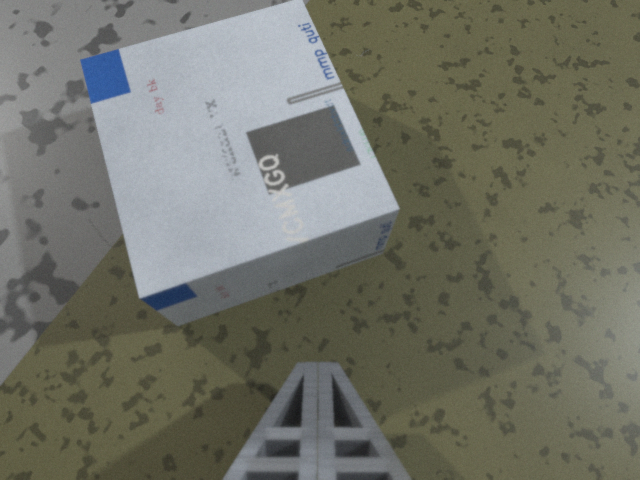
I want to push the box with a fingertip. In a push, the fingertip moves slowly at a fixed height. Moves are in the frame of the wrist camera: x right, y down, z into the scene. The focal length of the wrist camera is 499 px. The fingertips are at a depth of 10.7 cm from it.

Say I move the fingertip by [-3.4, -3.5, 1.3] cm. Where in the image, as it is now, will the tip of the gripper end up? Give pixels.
[179, 221]

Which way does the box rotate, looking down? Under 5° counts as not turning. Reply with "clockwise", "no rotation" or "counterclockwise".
clockwise

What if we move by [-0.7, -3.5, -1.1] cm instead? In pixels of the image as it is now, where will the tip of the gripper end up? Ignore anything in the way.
[279, 219]

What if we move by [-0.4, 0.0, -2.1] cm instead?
[292, 417]

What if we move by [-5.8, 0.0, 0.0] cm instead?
[49, 383]

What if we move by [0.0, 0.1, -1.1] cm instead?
[317, 405]
